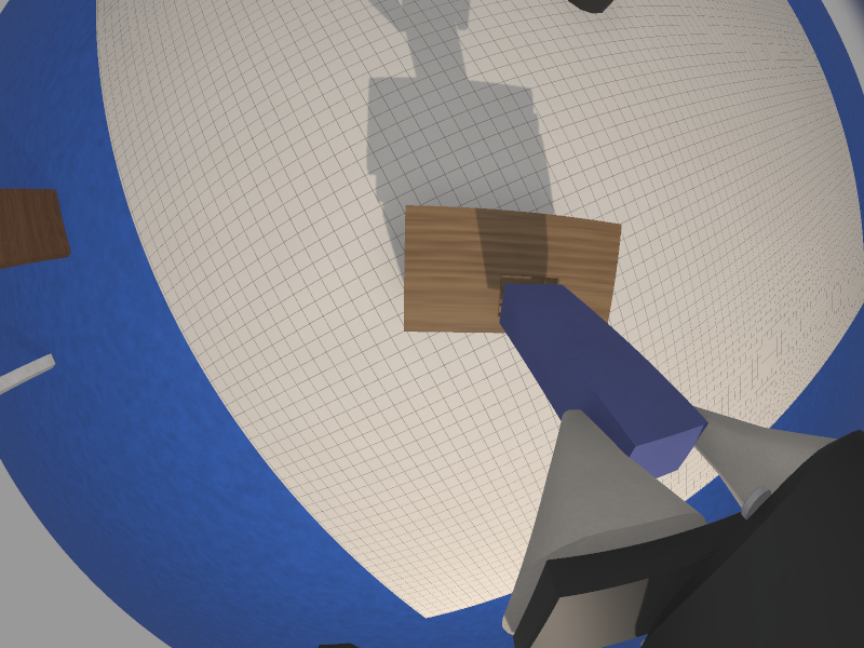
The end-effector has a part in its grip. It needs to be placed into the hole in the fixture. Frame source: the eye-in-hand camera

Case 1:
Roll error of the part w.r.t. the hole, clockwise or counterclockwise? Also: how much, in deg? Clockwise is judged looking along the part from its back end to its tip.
0°
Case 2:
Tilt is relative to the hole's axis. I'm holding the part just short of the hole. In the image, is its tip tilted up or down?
Up
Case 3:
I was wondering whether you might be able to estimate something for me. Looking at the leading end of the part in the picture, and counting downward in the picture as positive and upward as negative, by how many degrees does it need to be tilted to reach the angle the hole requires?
+9°
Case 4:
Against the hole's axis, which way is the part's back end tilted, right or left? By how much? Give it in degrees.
right, 6°
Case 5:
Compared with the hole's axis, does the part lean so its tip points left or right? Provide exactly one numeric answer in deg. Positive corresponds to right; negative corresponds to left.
-6
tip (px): [531, 303]
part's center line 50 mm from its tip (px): [582, 361]
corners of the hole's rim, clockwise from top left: [502, 275], [558, 278], [553, 316], [498, 315]
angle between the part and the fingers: 18°
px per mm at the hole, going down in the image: 1.8
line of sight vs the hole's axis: 24°
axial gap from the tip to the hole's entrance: 14.0 mm
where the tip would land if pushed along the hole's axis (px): [522, 296]
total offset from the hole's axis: 3.6 mm
